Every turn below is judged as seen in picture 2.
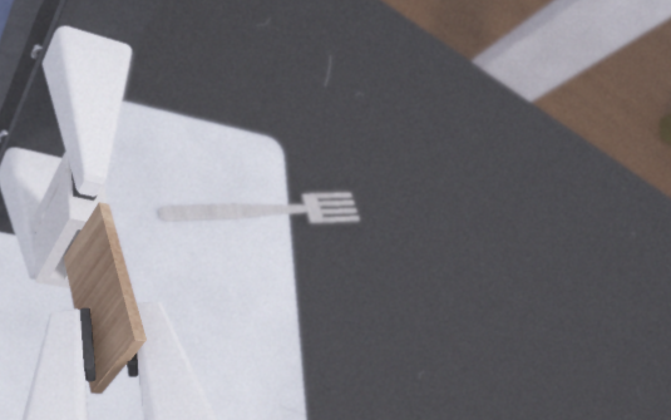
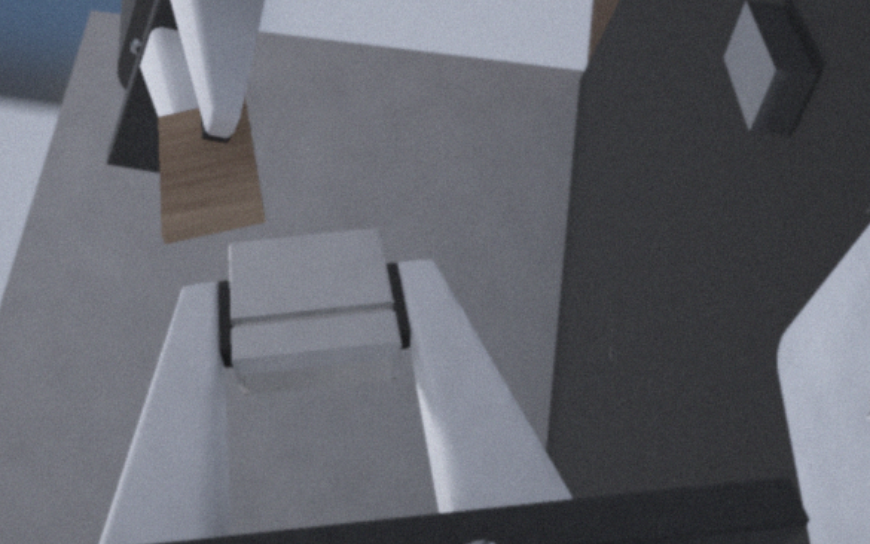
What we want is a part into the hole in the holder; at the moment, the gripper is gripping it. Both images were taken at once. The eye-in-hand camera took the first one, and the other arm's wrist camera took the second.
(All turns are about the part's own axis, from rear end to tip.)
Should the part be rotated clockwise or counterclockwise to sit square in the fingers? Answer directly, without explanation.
clockwise
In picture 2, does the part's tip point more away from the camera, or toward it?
toward
